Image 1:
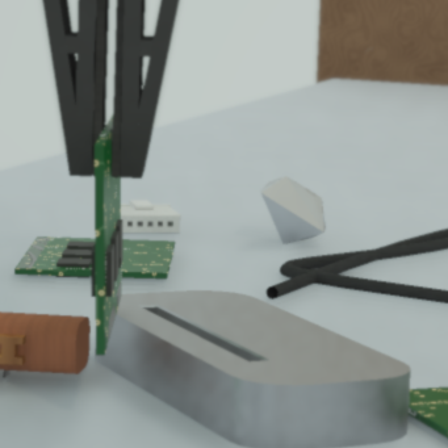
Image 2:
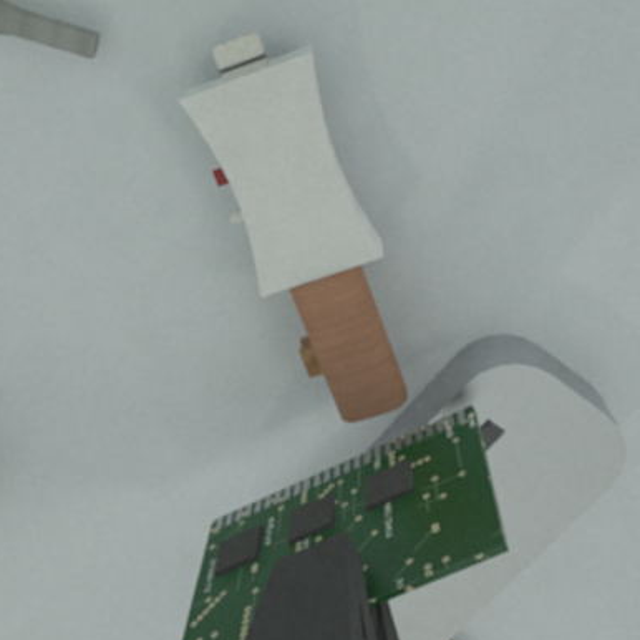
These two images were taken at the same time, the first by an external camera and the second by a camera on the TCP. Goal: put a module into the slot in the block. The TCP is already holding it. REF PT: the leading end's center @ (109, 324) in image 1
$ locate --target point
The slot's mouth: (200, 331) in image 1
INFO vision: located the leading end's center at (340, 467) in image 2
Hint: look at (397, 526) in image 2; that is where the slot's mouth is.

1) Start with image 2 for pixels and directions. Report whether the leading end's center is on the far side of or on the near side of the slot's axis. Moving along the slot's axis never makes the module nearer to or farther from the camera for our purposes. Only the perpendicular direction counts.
Near side
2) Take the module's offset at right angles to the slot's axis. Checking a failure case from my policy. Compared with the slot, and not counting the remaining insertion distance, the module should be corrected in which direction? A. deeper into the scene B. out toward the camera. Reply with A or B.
A
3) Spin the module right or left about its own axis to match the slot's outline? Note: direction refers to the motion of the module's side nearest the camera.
Left
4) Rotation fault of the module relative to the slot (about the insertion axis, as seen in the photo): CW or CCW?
CW
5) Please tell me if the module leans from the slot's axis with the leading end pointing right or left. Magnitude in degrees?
Right, 2°
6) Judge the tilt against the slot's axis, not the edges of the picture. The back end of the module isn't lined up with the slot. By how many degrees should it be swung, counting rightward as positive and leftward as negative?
+2°
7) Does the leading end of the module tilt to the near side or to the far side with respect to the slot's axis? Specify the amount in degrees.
Far side, 1°
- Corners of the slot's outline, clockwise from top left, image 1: (140, 306), (157, 305), (267, 359), (250, 361)
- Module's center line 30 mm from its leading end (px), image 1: (108, 170)
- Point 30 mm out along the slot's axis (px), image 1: (206, 179)
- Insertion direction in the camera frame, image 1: [-0.06, 0.99, 0.13]
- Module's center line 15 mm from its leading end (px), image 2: (338, 517)
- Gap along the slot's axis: 2 mm
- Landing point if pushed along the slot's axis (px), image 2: (340, 462)
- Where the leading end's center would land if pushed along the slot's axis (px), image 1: (109, 332)
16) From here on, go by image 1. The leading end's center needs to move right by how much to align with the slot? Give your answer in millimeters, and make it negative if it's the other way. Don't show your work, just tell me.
+17
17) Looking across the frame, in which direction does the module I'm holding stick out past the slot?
To the left.
